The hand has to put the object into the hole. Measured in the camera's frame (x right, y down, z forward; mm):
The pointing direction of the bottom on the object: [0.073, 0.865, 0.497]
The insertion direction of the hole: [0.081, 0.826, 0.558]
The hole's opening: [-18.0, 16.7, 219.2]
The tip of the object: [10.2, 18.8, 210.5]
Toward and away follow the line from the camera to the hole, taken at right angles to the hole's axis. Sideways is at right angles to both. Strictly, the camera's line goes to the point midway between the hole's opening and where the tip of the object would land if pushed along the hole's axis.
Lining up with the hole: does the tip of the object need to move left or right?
left
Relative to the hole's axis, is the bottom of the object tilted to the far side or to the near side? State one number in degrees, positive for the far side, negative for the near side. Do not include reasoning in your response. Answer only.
-4
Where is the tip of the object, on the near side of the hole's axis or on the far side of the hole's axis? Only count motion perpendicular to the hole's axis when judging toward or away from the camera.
near side
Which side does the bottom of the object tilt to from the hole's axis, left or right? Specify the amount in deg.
1° left
